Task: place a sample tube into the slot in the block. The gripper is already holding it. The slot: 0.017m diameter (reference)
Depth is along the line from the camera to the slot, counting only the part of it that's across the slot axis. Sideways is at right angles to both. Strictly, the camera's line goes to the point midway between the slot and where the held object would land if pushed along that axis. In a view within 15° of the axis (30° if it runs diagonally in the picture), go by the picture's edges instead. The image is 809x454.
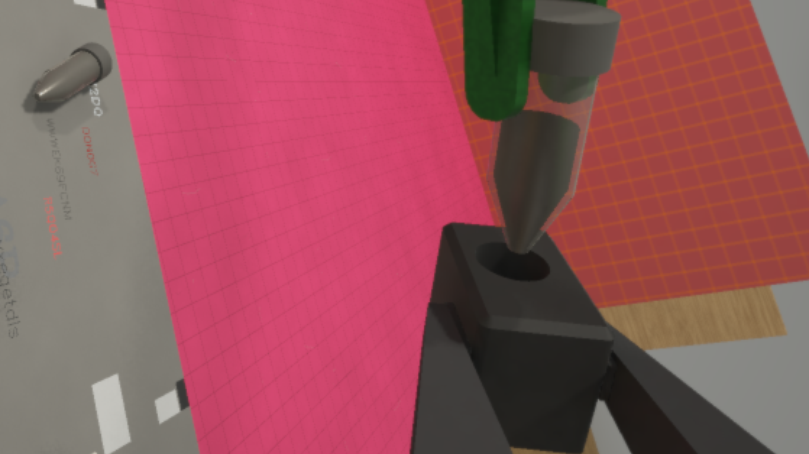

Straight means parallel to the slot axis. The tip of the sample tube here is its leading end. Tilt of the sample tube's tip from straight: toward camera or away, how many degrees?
Away, 3°

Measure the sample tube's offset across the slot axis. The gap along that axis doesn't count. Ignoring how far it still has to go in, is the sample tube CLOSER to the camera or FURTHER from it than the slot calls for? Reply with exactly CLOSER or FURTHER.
CLOSER

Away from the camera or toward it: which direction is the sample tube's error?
Toward the camera.

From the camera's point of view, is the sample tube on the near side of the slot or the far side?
The near side.

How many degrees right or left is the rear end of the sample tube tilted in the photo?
2° left.

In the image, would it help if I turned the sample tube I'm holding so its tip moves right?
No

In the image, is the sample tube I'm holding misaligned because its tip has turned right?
Yes
